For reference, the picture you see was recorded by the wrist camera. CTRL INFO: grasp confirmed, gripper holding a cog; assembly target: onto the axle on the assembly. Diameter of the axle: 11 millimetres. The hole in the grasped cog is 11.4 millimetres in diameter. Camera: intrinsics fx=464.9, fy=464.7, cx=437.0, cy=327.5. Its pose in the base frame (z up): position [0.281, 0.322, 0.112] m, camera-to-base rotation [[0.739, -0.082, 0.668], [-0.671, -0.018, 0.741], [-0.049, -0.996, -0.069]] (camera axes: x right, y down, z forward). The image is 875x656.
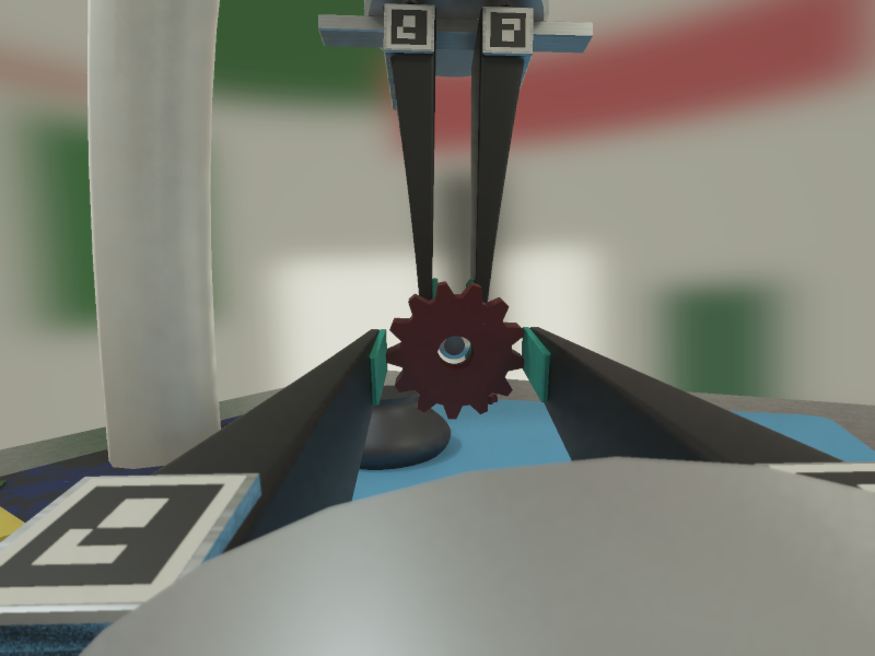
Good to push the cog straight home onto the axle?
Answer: Yes. It's lined up and straight, so push it straight on.

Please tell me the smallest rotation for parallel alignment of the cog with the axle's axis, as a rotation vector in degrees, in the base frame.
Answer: [0, 0, 0]

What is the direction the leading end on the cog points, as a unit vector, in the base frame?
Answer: [0.65, 0.75, 0.15]

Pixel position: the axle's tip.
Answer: [454, 345]

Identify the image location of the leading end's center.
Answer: [454, 347]

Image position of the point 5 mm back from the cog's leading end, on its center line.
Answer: [455, 351]

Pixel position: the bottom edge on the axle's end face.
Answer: [454, 355]

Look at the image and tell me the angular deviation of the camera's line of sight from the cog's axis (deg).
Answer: 15 degrees

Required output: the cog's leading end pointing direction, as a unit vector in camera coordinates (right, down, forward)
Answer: [-0.03, -0.21, 0.98]

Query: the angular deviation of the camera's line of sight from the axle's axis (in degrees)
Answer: 15 degrees

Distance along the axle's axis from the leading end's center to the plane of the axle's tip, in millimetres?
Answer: Hard to tell from nearly end-on: about 0 to 5 mm. A side view would help.

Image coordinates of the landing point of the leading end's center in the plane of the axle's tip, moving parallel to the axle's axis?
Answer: [453, 345]
